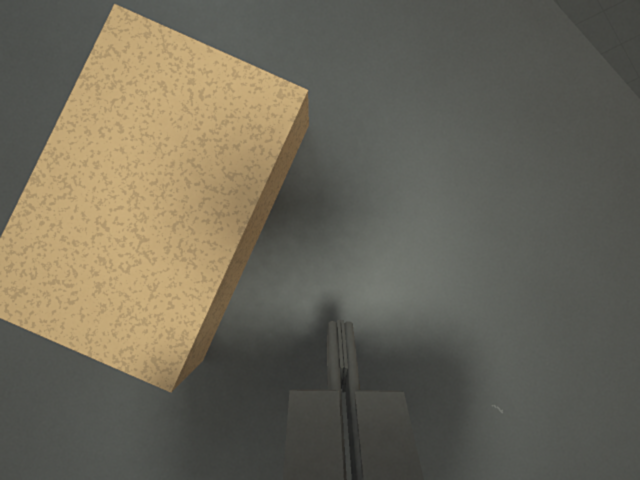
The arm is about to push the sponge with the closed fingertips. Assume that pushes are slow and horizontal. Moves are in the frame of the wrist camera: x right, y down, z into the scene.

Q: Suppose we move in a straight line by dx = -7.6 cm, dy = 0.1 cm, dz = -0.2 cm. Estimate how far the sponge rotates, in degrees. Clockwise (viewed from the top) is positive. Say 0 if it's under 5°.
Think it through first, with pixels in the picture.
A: The push goes from [339, 332] to [117, 336].
In the picture, it goes mostly left.
The center of mass is at [163, 201]. Projected to the push's height, it's at [152, 197].
The push's line passes below the center of mass.
Pushing left, below the center of mass, turns it clockwise.
Answer: 24
